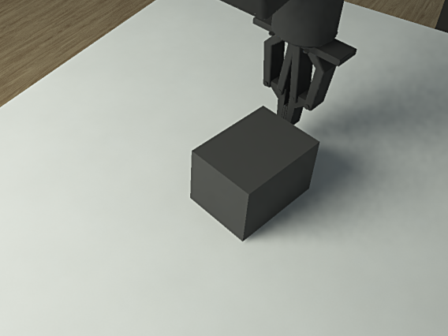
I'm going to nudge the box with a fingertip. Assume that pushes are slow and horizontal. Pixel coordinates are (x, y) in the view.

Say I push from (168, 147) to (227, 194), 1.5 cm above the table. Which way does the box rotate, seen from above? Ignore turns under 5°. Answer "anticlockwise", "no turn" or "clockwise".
anticlockwise
